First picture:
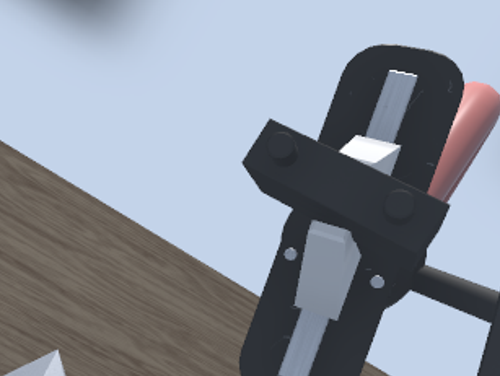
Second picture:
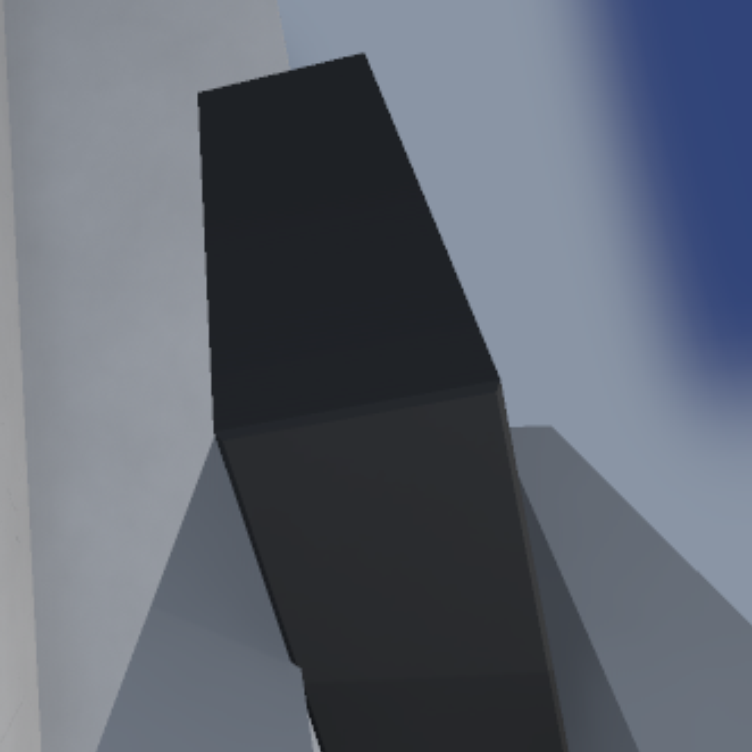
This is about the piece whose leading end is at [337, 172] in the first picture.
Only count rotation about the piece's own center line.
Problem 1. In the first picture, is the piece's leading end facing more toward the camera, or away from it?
Toward
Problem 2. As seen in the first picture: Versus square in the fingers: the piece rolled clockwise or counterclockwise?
Clockwise
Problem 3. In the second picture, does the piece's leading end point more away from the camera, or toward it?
Away
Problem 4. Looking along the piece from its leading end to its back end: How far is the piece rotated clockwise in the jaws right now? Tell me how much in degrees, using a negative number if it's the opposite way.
+12
